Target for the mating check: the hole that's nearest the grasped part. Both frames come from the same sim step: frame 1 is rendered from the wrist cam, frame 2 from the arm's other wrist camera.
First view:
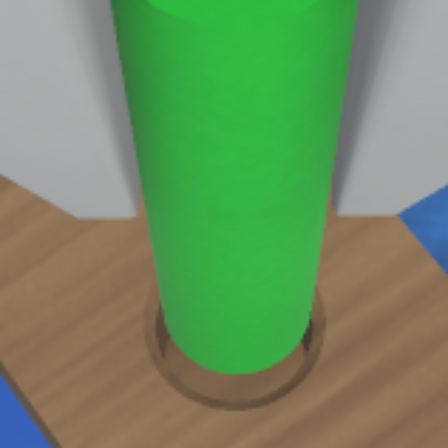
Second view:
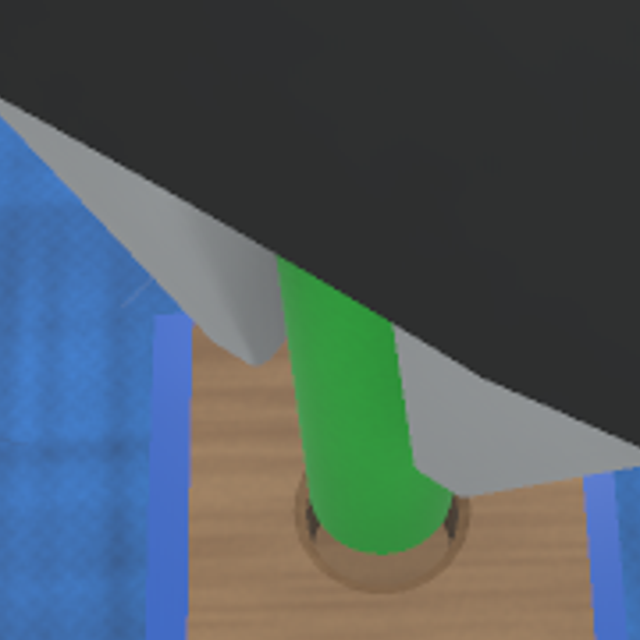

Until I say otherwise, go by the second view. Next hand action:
It's lined up and straight, so guide it straight in.
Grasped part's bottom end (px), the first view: (236, 301)
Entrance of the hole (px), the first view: (234, 321)
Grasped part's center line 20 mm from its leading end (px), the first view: (236, 200)
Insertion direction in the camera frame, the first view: [0.03, 0.27, 0.96]
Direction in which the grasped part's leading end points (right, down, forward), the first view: [0.03, 0.27, 0.96]
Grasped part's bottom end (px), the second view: (381, 485)
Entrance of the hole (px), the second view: (382, 509)
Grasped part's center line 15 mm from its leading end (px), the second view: (381, 414)
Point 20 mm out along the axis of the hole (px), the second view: (383, 418)
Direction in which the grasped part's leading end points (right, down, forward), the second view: [0.03, 0.27, 0.96]
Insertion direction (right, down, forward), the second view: [0.03, 0.27, 0.96]
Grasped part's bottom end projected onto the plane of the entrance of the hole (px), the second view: (380, 506)
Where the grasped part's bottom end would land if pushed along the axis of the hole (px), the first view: (237, 322)
